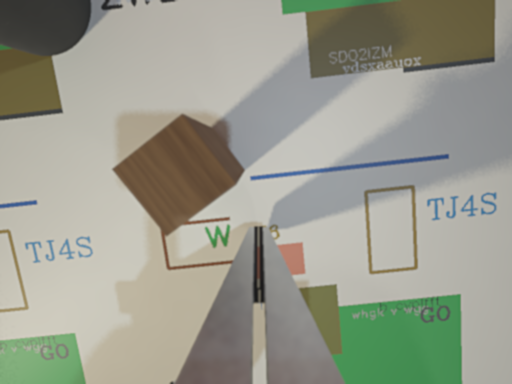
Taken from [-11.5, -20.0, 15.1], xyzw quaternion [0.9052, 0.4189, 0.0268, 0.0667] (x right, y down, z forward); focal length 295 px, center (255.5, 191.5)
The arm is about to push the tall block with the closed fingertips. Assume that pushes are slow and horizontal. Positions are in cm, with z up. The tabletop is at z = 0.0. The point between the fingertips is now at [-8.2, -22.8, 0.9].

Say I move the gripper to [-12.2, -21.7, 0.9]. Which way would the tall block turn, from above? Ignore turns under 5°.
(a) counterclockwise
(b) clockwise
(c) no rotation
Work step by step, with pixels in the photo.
The push goes from [258, 235] to [222, 159].
In the photo, it goes mostly up.
The center of mass is at [195, 169]. Projected to the push's height, it's at [205, 166].
The push's line passes right of the center of mass.
Pushing up, right of the center of mass, turns it counterclockwise.
Answer: a

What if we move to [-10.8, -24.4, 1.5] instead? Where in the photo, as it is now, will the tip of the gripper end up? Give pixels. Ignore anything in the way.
[195, 220]

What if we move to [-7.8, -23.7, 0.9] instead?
[250, 253]
